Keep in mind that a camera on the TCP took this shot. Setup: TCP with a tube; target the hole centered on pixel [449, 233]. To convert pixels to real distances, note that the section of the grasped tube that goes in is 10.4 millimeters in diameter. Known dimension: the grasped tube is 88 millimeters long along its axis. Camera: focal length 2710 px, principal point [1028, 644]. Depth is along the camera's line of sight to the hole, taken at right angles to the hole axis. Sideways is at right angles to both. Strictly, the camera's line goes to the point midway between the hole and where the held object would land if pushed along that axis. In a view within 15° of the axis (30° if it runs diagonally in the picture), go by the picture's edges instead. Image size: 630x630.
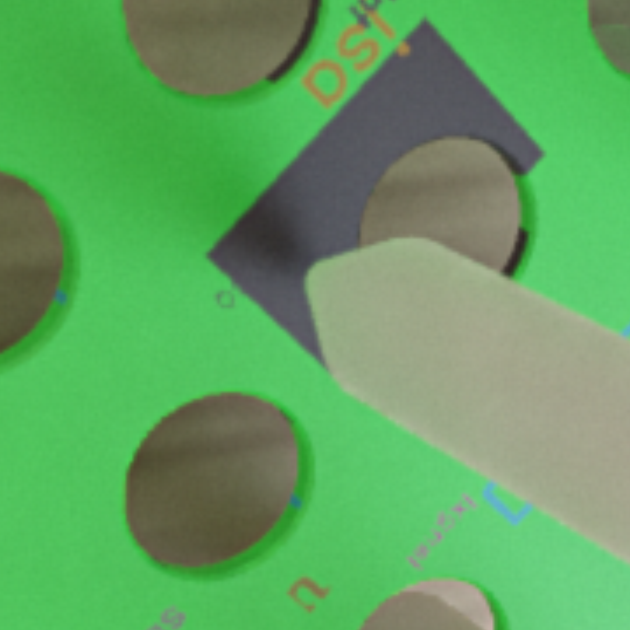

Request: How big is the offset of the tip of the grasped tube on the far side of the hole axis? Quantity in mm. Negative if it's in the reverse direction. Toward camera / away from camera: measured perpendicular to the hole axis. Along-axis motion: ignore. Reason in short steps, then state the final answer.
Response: Tip at [325, 281], hole at [449, 233]
Gap along the axis ≈ 1.8 mm
Pushed straight in, it lands at [311, 272]
Its miss has a component of 96.6 px toward the camera
Scale that way ≈ 13.95 px/mm
Offset = 96.6 / 13.95 = 6.9 mm
So: -6.9
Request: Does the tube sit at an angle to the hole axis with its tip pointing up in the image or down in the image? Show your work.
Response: Tip at [325, 281]
30 mm back along its center line: [594, 429]
If it were straight, that would be at [585, 452]
The difference has a component of 23.7 px up in the image
At about 18.64 px/mm, that's 23.7 / 18.64 = 1.3 mm
Its rear end leans asin(1.3 / 30) = 2° that way, so its tip points down in the image
So: down
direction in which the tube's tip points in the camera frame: [-0.65, -0.35, 0.67]
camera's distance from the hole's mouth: 17.8 cm
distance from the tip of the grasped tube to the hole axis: 9.6 mm
